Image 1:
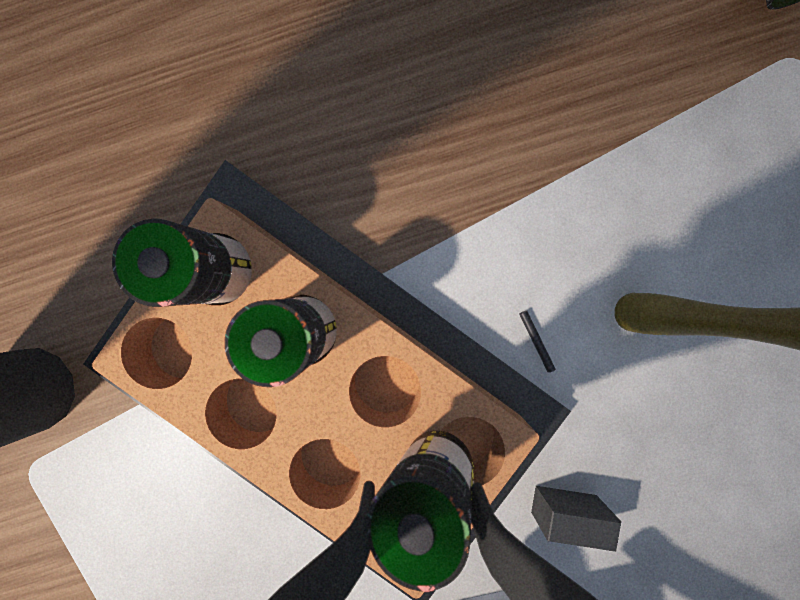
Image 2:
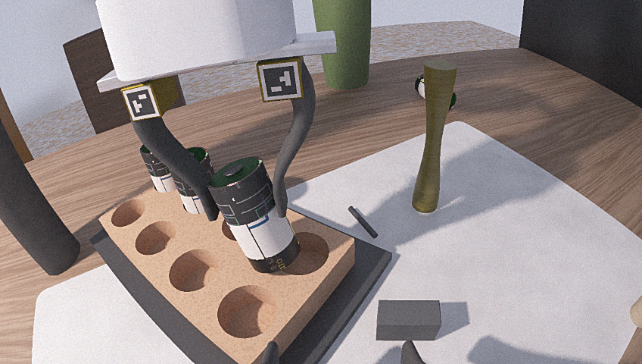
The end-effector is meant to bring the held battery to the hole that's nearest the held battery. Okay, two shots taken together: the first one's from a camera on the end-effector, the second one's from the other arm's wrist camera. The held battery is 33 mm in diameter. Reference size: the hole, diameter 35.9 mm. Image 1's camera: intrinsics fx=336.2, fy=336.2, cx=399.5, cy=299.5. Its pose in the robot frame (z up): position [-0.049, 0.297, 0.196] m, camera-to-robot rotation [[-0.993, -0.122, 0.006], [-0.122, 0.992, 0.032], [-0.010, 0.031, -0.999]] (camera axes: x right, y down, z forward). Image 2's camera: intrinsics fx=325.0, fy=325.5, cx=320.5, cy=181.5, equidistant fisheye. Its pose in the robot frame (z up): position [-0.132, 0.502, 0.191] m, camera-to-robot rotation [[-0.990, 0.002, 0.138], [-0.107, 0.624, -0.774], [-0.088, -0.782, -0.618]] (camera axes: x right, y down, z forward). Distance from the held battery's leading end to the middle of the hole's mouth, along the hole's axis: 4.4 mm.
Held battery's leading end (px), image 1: (439, 465)
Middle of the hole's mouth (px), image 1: (468, 452)
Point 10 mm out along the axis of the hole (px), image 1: (473, 462)
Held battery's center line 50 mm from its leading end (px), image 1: (422, 515)
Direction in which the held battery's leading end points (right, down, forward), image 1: [0.23, 0.13, 0.96]
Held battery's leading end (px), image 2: (275, 254)
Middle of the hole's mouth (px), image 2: (301, 252)
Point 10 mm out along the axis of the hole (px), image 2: (299, 242)
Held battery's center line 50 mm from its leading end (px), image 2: (241, 188)
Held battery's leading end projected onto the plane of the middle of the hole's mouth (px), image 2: (277, 259)
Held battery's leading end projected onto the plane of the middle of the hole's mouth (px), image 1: (438, 461)

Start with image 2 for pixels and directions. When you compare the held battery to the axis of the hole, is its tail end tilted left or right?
Left

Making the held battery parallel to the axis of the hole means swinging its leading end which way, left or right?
Left

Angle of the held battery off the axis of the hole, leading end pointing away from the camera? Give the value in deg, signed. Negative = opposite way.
-12

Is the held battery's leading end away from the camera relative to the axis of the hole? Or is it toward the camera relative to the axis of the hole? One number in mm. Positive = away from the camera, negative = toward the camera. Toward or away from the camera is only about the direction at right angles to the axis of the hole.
-0.6

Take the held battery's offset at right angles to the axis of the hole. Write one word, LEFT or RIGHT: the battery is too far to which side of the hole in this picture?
LEFT

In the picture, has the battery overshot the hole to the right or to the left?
It has overshot to the left.

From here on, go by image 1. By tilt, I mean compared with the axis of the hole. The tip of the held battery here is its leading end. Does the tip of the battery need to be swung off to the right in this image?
No.

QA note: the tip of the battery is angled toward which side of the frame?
Right
